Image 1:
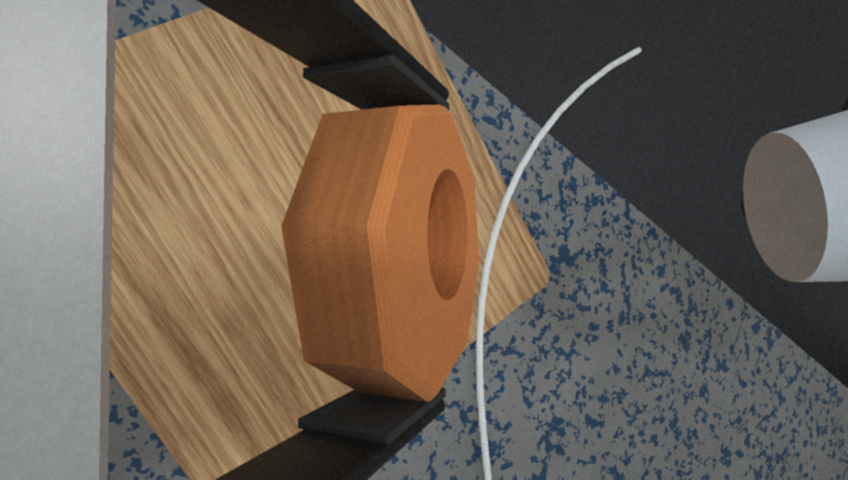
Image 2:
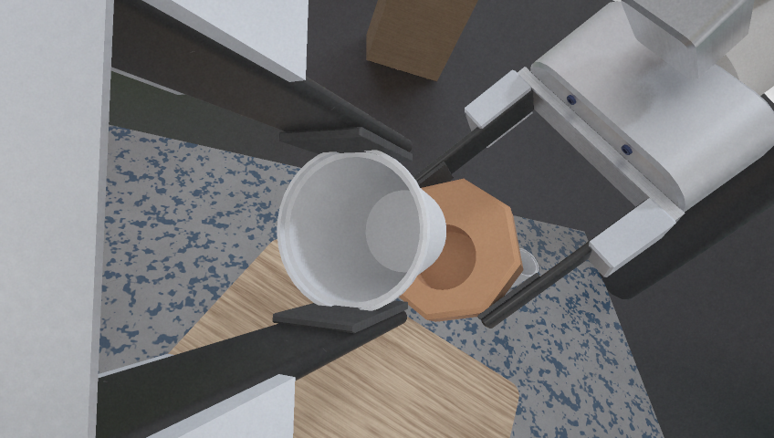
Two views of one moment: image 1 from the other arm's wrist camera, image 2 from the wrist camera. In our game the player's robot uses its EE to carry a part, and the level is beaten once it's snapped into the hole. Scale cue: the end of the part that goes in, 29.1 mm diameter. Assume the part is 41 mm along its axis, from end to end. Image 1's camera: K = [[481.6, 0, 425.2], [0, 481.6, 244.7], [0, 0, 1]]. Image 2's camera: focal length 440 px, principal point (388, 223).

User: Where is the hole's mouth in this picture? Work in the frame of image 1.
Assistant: (449, 234)
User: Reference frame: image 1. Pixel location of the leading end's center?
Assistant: (779, 207)
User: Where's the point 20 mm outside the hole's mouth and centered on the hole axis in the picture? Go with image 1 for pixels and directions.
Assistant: (533, 235)
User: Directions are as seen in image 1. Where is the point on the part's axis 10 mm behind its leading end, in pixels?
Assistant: (837, 198)
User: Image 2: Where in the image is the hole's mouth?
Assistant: (442, 256)
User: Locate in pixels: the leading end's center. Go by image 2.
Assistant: (403, 231)
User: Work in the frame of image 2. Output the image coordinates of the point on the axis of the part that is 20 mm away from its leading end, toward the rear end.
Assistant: (380, 230)
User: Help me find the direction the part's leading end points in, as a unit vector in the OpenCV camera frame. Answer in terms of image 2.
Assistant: [0.38, 0.03, 0.93]
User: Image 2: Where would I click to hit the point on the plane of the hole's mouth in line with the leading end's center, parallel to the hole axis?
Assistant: (449, 265)
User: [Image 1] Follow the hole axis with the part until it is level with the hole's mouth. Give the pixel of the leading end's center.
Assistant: (450, 212)
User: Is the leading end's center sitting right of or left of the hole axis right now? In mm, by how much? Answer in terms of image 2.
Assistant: 3.1 mm right
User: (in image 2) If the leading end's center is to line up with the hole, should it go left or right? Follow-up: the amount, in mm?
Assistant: 3.1 mm left
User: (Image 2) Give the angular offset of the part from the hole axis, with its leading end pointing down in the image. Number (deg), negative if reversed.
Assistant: -13
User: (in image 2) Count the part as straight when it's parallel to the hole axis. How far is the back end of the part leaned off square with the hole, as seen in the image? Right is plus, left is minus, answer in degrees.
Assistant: -2°
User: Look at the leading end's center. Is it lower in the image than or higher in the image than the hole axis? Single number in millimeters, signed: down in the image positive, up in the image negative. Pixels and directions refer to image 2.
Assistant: 4.5
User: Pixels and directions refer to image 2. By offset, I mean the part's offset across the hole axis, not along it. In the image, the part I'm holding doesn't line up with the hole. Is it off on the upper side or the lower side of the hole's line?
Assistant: lower
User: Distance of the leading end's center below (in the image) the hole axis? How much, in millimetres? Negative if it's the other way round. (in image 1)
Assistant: -5.5
